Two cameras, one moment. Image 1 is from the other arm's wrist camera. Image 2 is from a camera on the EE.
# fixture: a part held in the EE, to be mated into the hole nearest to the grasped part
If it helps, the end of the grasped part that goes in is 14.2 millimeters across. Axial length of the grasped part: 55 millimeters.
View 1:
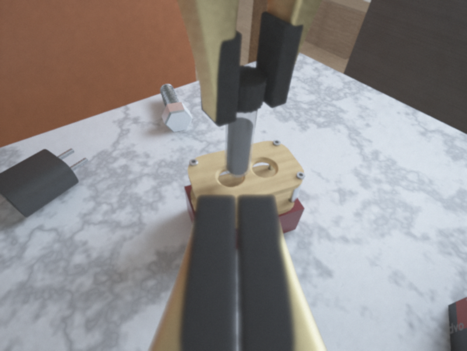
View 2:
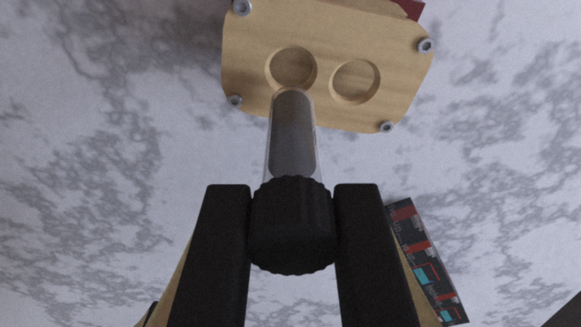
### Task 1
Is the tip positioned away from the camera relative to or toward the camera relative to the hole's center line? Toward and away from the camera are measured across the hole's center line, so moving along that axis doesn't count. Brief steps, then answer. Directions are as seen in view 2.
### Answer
View 2: tip at (291, 104), hole at (291, 71)
View 1: tip at (237, 168), hole at (230, 175)
Let g be the gap along the axis, d the offset away from view 2's camera, and s the offset to the right in view 2
s ≈ 0.1 mm
In view 2 it looks 10.2 mm out along the axis: 0.4 g + 0.91 d = 10.2
In view 1 it looks 4.1 mm out along the axis: 0.67 g - 0.61 d + 0.43 s = 4.1
Solving: g = 11.6 mm, d = 6.1 mm
=> away
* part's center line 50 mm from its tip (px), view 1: (243, 86)
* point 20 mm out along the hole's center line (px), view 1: (231, 151)
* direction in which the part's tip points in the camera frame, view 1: [-0.05, 0.66, 0.75]
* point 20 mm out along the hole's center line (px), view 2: (291, 100)
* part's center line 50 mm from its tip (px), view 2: (292, 231)
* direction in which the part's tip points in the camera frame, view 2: [0.00, -0.66, 0.75]
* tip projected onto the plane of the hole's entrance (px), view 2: (291, 87)
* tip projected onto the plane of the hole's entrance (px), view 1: (235, 182)
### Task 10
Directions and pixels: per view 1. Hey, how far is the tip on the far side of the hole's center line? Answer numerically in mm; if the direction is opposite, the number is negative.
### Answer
-4.8
